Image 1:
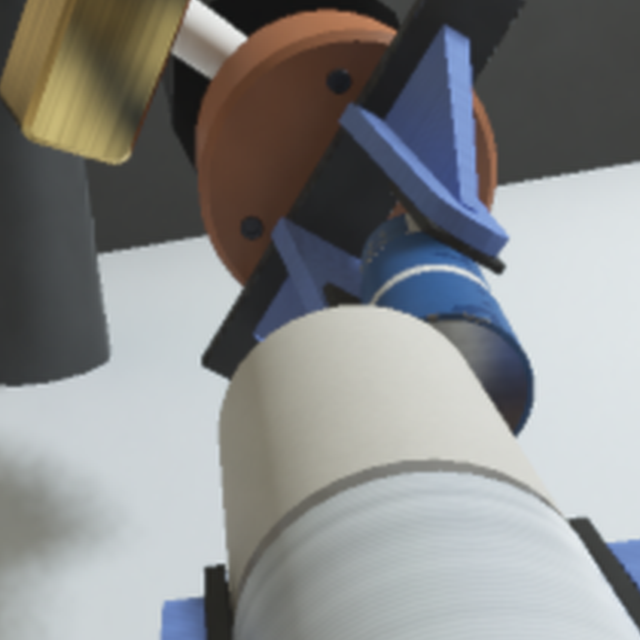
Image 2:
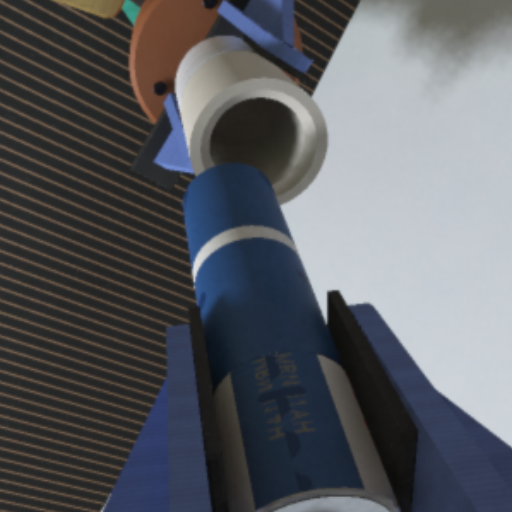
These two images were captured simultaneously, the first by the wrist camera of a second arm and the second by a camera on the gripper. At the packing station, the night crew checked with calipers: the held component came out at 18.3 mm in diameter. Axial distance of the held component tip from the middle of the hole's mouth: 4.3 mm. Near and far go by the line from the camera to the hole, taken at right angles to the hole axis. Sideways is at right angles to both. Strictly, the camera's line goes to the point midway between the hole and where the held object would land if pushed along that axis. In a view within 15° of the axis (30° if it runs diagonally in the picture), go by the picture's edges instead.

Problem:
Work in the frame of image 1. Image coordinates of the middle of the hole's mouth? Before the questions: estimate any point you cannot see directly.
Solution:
[349, 429]
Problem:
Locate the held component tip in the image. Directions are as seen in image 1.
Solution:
[449, 393]
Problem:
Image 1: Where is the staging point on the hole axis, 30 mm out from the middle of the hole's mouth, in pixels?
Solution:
[315, 325]
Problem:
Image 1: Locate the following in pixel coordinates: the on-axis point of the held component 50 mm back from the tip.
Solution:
[420, 286]
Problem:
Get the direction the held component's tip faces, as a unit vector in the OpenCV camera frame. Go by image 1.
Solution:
[-0.10, 0.31, -0.95]
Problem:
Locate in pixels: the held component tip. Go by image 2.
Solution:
[228, 201]
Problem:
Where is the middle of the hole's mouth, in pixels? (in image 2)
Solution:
[258, 147]
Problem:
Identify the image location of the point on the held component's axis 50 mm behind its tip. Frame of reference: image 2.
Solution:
[286, 417]
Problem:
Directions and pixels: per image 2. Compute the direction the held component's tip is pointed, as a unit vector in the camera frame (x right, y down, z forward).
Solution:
[-0.07, -0.57, 0.82]
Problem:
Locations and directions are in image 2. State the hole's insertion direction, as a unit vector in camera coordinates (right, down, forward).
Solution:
[-0.04, -0.41, 0.91]
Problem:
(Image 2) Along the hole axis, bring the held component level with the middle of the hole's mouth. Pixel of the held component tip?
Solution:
[225, 193]
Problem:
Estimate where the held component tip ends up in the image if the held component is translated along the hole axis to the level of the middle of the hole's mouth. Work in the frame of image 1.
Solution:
[459, 410]
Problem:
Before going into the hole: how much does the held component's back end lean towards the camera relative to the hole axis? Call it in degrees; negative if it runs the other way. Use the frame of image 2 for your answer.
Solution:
-10.1
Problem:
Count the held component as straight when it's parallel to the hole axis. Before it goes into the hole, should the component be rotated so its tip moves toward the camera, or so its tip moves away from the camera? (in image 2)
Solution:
It should be rotated so its tip moves away from the camera.
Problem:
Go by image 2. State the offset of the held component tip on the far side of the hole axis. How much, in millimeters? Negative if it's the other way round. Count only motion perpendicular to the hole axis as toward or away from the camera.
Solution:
6
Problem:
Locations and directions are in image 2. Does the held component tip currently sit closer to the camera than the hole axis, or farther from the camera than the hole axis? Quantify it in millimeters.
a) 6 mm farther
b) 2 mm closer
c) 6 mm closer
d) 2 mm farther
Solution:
a
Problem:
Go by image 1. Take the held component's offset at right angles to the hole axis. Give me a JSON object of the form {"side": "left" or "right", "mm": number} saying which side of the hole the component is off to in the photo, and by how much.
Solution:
{"side": "right", "mm": 11}
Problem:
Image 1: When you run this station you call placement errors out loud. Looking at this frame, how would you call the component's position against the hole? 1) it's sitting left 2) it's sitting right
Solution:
2
